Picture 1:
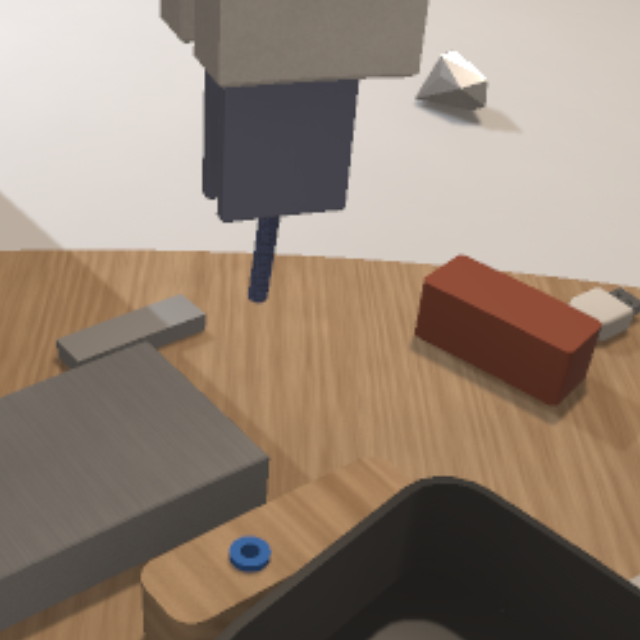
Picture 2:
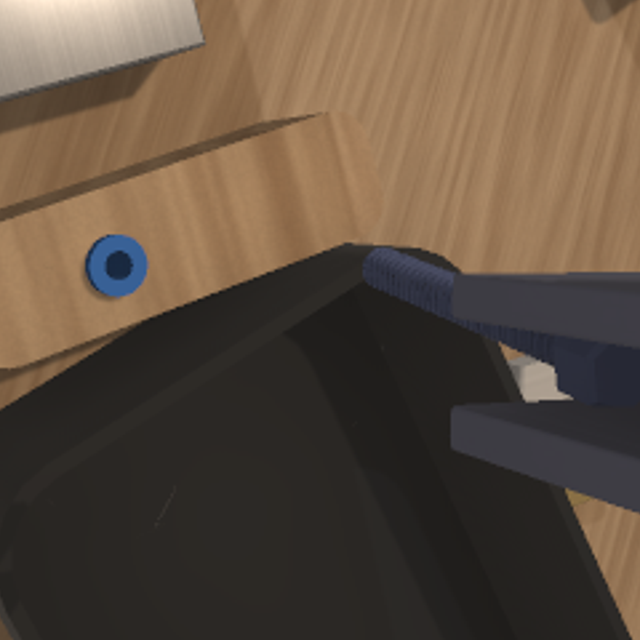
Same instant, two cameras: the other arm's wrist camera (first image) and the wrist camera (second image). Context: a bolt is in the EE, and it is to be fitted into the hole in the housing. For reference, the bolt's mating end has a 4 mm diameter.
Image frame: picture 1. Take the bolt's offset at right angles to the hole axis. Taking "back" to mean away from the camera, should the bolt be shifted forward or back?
forward

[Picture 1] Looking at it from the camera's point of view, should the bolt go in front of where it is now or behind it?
front

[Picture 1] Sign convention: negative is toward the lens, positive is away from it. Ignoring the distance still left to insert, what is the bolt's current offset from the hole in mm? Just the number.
3.7

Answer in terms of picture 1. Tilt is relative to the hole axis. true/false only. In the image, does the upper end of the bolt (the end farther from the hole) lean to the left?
false

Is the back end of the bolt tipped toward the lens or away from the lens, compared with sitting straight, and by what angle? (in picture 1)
Toward the lens, 9.9°

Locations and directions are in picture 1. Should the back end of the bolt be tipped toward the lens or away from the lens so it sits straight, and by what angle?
Away from the lens, 9.9°

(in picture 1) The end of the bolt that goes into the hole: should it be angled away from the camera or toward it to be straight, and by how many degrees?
Toward the camera, 9.9°

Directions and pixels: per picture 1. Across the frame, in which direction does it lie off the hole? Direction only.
left
